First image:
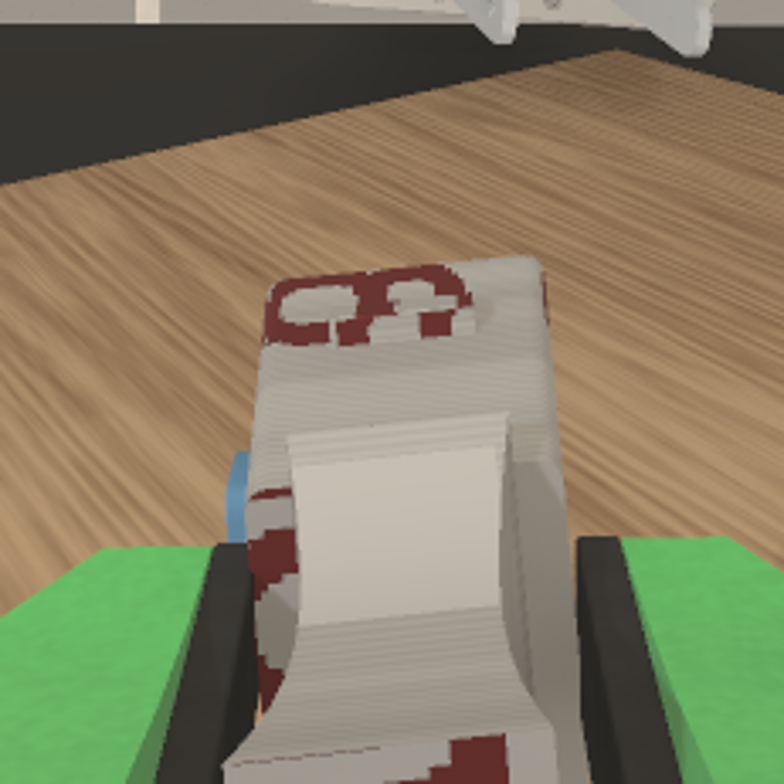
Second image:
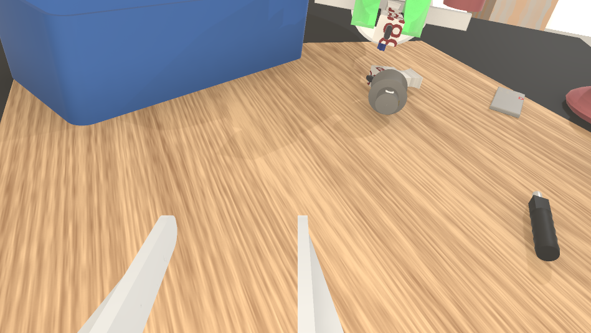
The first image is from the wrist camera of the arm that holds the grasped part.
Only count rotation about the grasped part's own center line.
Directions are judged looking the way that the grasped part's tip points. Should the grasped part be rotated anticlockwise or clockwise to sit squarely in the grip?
clockwise
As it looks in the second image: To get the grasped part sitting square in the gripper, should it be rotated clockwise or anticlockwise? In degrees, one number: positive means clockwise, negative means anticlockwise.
-5.0
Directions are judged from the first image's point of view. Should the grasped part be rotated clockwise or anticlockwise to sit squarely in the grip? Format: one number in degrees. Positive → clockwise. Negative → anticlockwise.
+5.0
